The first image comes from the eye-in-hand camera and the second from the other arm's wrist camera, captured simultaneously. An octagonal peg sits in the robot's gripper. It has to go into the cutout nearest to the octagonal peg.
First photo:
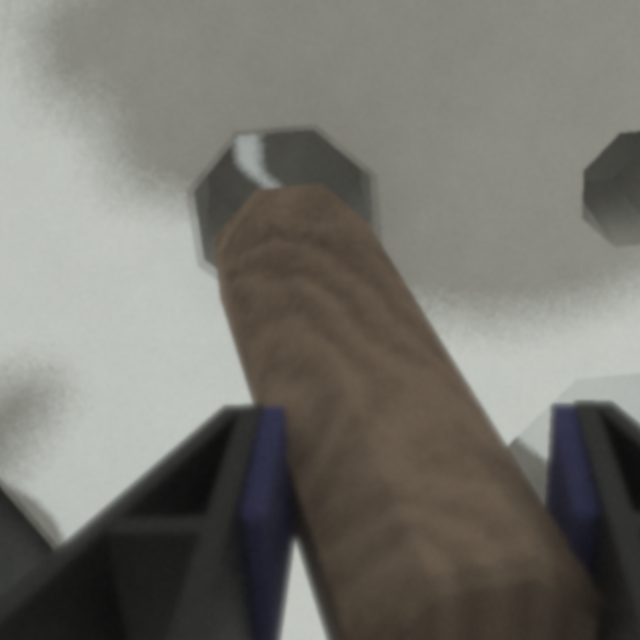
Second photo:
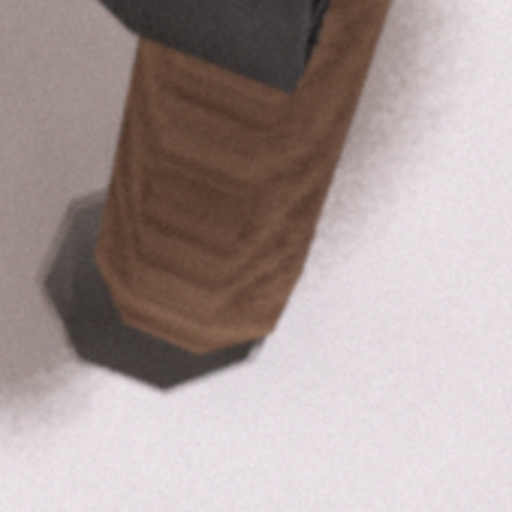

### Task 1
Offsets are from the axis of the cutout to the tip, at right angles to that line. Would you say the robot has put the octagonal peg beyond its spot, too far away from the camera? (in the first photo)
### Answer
Yes
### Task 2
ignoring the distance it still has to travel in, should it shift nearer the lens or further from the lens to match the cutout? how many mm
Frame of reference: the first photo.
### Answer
nearer the lens, 3.3 mm
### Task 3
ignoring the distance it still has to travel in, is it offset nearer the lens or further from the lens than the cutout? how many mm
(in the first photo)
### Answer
further from the lens, 3.3 mm
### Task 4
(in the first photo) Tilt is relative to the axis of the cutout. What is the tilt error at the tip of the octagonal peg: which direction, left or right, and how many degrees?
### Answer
Left, 9°
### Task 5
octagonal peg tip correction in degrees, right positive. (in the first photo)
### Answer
9
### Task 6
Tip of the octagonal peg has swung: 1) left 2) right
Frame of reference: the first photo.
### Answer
1
